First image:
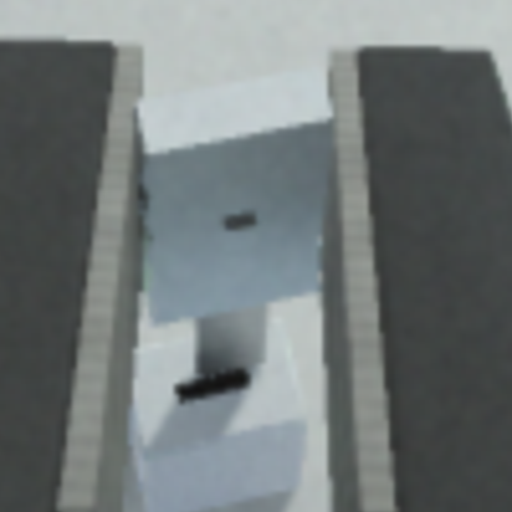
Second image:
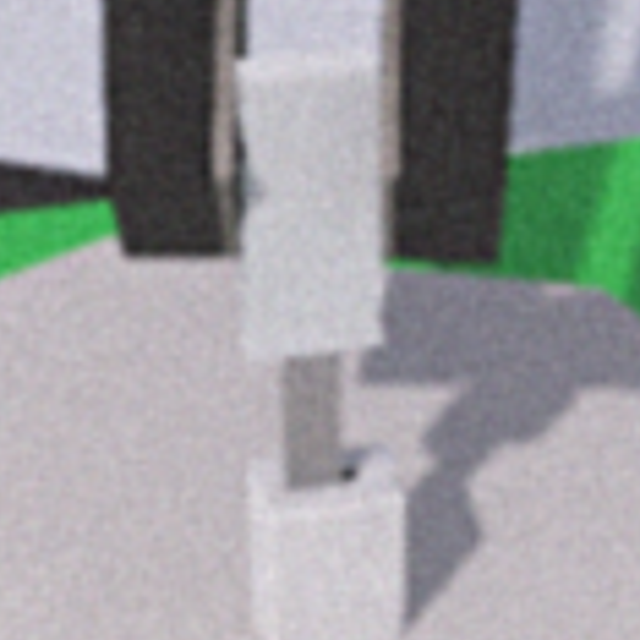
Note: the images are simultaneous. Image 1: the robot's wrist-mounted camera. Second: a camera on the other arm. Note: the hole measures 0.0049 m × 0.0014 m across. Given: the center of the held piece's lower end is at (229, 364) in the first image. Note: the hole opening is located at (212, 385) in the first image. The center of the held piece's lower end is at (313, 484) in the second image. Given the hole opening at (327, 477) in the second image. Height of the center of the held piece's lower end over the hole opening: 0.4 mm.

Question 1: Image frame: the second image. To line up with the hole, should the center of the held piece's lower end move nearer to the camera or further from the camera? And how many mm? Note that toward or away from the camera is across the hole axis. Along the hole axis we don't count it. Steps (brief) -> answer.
The second image: bottom at (313, 484), hole at (327, 477)
The first image: bottom at (229, 364), hole at (212, 385)
Let g be the gap along the axis, d the offset away from the second image's camera, and s the offset to the right in the second image
s ≈ -1.1 mm
In the second image it looks -0.5 mm out along the axis: 0.78 g + 0.62 d = -0.5
In the first image it looks 1.3 mm out along the axis: 0.32 g - 0.95 d + 0.01 s = 1.3
Solving: g = 0.4 mm, d = -1.3 mm
=> 1.3 mm further

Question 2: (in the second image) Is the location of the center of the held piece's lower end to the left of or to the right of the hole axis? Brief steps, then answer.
Bottom at (313, 484), hole at (327, 477)
Gap along the axis ≈ 0.4 mm
Pushed straight in, it lands at (313, 488)
Its miss has a component of 14.1 px to the left
Scale that way ≈ 13.11 px/mm
Offset = 14.1 / 13.11 = 1.1 mm
=> Left

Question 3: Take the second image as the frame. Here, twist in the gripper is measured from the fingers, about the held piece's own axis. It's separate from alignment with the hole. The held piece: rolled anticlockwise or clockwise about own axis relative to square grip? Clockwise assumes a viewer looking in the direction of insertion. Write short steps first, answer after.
Across its bottom, its midline runs from (284, 488) to (341, 480)
Square in the fingers, that would run from (283, 484) to (342, 484)
So it's rolled about 13° anticlockwise
=> Anticlockwise

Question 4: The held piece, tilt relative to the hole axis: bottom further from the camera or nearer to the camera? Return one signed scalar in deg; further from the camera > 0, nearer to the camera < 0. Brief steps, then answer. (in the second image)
Bottom at (313, 484)
30 mm back along its center line: (309, 143)
If it were straight, that would be at (311, 140)
The difference has a component of 2.6 px nearer to the camera
At about 8.05 px/mm, that's 2.6 / 8.05 = 0.3 mm
Its top leans asin(0.3 / 30) = 1° that way, so its bottom points further from the camera
=> 1

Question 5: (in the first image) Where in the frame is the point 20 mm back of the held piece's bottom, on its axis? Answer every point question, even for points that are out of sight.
(232, 239)

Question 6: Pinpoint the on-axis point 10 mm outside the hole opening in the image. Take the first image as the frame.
(211, 331)

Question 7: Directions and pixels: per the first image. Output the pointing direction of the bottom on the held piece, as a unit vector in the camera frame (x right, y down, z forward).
[-0.02, 0.52, 0.86]

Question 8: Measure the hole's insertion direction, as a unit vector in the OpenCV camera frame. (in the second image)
[-0.02, 0.69, 0.73]

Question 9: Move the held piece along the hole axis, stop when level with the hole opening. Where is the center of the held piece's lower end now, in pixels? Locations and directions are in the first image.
(229, 366)

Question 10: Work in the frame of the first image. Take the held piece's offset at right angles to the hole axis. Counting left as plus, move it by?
1.1 mm
